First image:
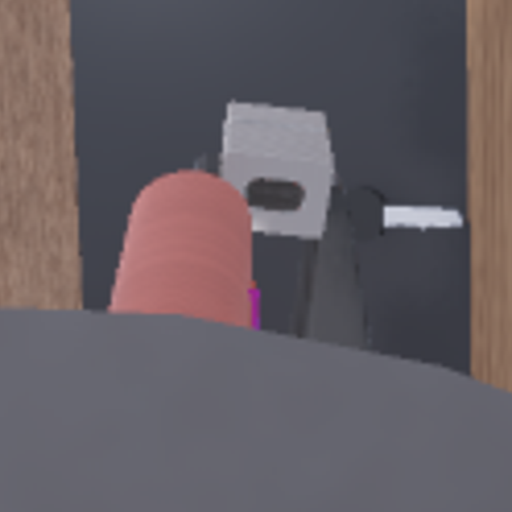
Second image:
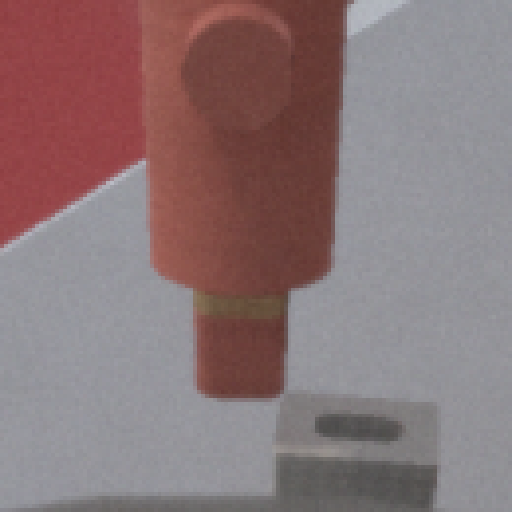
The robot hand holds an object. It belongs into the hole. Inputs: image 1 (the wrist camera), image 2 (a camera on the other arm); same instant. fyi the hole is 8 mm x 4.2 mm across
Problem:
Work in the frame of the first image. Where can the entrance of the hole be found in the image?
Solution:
(274, 195)
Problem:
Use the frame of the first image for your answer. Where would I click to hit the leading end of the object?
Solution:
(195, 189)
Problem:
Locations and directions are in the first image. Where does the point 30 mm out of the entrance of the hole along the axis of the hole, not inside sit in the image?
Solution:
(279, 292)
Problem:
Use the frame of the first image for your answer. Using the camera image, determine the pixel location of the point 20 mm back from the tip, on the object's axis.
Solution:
(188, 249)
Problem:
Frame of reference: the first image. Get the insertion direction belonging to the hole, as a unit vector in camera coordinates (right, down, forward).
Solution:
[0.06, -0.51, 0.86]
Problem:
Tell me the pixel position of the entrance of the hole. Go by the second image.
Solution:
(358, 426)
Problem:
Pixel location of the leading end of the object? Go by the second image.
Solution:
(240, 388)
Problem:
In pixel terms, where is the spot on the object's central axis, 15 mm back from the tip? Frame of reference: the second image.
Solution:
(241, 221)
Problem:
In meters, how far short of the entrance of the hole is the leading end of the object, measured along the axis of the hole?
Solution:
0.0025 m
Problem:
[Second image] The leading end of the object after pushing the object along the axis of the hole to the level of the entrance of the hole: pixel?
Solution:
(239, 413)
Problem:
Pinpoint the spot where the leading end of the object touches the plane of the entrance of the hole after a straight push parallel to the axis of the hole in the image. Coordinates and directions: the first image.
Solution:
(196, 182)
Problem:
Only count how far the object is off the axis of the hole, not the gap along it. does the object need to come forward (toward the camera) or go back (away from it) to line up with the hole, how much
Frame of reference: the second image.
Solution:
forward, 1.2 mm
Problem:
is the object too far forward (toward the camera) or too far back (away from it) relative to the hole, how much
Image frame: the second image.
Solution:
too far back, 1.2 mm
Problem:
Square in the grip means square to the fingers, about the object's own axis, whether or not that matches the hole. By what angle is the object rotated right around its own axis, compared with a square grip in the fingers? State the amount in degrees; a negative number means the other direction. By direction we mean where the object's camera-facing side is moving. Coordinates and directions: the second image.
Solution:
+5
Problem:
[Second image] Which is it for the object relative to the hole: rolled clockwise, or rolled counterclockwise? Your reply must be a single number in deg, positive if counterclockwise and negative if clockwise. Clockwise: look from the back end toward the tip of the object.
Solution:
+5
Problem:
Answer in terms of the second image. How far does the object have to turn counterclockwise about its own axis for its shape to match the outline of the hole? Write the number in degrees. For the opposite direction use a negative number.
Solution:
-5
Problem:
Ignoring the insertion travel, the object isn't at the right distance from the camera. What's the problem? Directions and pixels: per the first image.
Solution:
It's too close to the camera.
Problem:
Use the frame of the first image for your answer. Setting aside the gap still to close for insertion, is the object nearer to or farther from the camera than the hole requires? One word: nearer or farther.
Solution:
nearer
